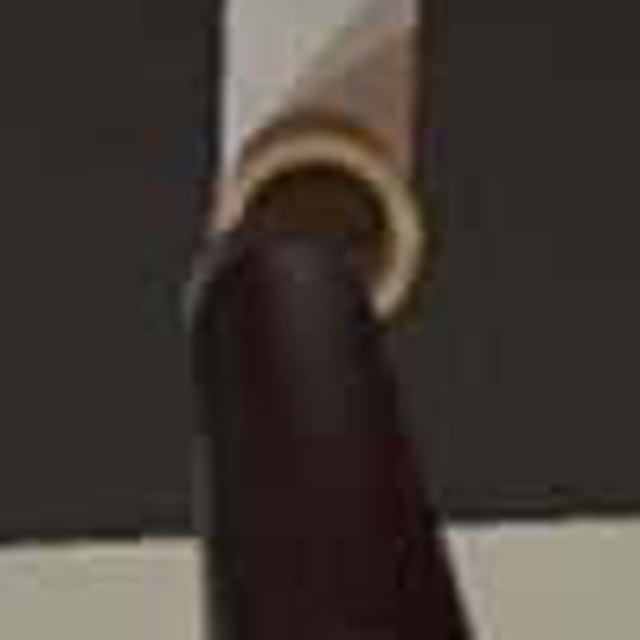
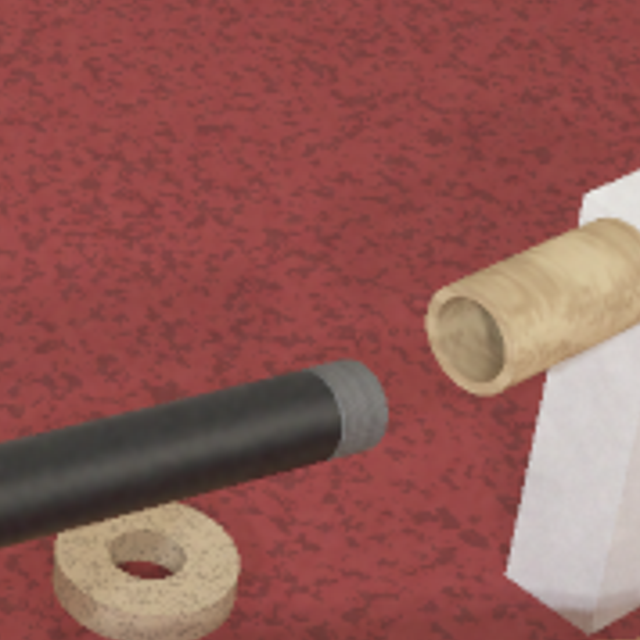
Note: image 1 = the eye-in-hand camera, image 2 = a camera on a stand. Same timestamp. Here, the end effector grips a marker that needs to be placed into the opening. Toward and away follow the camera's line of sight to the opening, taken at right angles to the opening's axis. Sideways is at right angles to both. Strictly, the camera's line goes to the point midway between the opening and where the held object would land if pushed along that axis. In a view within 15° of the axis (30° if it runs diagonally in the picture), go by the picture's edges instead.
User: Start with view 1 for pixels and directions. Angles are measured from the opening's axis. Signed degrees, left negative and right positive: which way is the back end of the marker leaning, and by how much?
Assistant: +3.3°
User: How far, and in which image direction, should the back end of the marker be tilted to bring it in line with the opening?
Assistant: 3.3° to the left
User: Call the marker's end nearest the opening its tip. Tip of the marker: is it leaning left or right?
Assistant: Left.
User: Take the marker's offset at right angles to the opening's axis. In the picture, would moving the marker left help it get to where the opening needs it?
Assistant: No
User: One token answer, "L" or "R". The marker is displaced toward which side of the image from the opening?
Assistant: L
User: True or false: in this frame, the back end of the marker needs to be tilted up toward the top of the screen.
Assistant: True
